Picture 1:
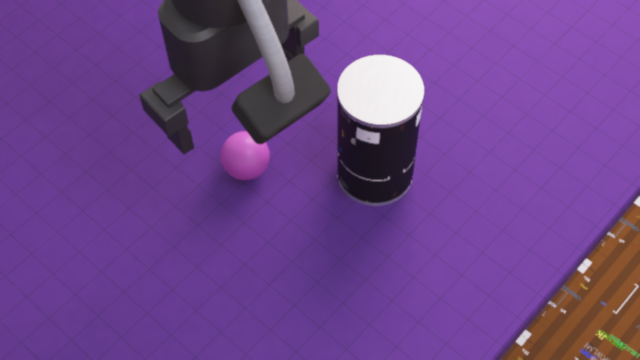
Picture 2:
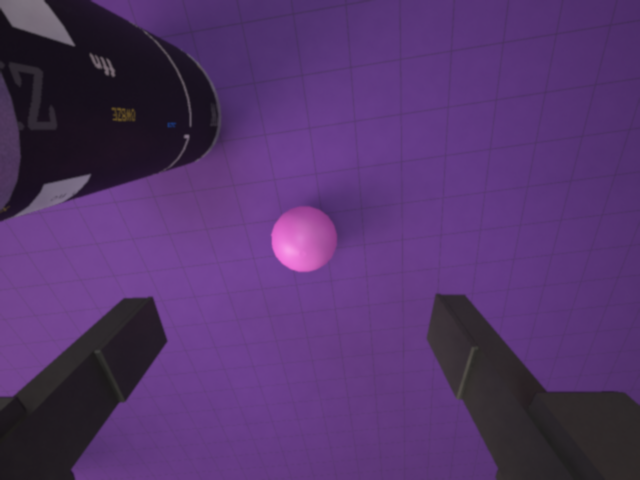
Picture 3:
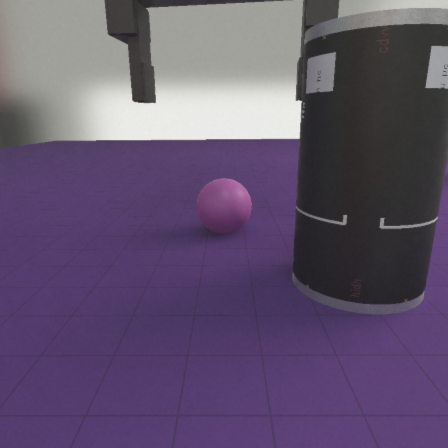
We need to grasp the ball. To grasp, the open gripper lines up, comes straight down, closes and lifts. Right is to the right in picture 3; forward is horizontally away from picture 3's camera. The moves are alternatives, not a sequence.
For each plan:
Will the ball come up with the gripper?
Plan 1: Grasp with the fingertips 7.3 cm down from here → Yes.
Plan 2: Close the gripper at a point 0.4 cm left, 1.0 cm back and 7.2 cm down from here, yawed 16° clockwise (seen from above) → Yes.
